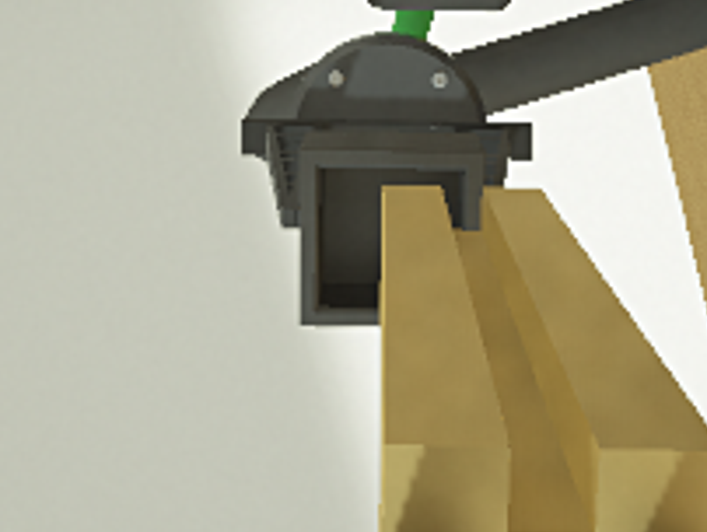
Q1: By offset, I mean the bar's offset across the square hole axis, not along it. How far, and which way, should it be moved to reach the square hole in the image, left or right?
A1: 12.9 mm left
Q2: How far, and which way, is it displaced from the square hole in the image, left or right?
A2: 12.9 mm right
